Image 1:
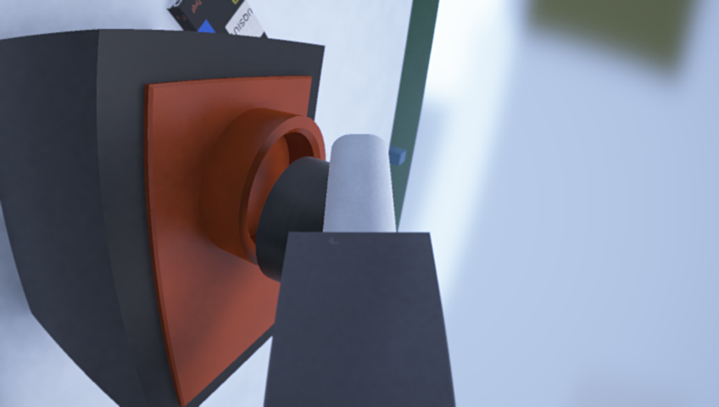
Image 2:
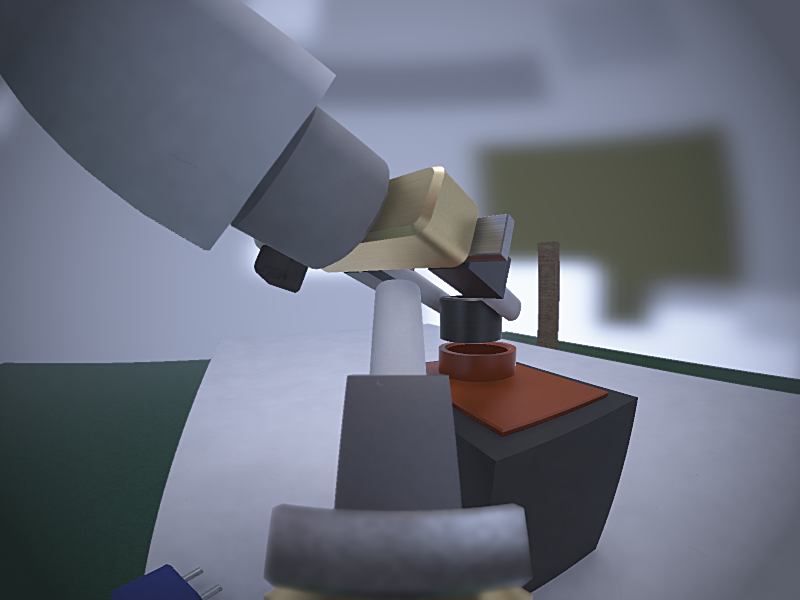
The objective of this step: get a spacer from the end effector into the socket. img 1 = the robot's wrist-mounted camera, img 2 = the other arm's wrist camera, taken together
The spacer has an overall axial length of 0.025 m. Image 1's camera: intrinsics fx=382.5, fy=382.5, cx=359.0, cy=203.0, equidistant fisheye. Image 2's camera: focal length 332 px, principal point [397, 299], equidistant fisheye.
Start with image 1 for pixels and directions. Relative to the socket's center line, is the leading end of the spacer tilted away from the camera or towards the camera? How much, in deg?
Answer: 0°

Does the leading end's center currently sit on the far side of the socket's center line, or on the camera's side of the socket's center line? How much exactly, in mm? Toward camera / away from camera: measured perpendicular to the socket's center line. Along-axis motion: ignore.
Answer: 6 mm to the camera's side

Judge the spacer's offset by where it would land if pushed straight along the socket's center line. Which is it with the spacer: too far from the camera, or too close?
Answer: Too close to the camera, 6 mm.
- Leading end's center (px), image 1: [294, 219]
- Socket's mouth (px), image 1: [288, 193]
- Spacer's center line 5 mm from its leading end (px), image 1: [308, 224]
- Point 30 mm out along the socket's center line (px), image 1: [374, 221]
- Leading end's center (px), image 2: [470, 337]
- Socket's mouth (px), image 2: [477, 347]
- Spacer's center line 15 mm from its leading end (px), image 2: [471, 313]
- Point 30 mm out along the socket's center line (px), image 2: [478, 300]
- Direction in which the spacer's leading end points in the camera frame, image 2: [0.02, 1.00, 0.07]
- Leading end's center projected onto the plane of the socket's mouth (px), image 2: [470, 349]
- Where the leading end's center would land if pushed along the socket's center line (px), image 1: [273, 211]
